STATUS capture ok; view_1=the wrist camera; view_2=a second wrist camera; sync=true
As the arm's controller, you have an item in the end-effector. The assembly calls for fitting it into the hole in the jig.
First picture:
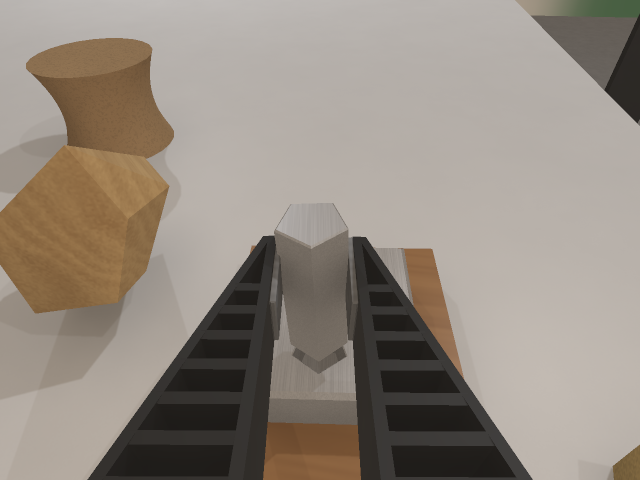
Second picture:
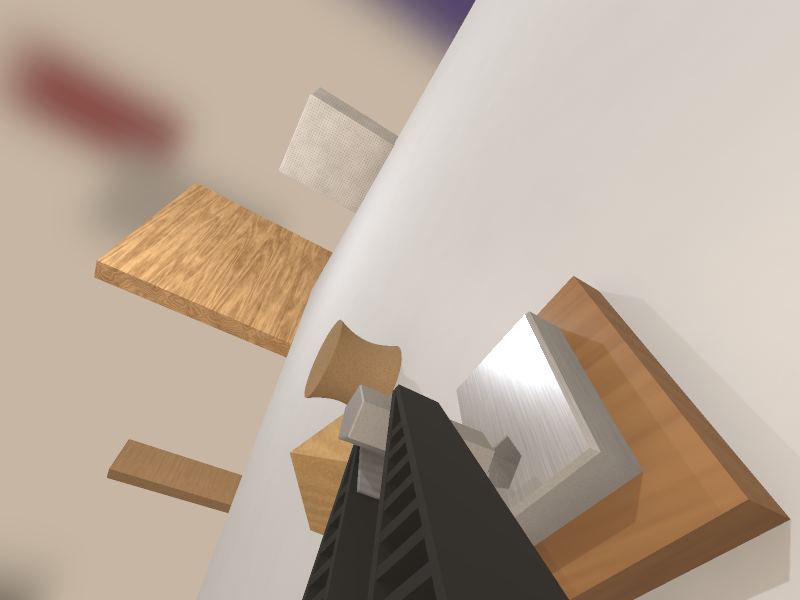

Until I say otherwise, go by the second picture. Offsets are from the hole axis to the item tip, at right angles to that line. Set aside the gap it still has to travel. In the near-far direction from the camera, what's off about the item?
It's too near the camera.

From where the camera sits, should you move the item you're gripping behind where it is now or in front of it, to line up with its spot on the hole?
Behind

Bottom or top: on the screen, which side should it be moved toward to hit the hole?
top

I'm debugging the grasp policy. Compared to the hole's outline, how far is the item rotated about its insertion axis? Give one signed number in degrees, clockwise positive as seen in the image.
-2°

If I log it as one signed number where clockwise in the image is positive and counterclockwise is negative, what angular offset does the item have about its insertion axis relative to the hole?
-2°

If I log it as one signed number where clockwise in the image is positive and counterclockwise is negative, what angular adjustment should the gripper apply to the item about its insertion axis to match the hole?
2°
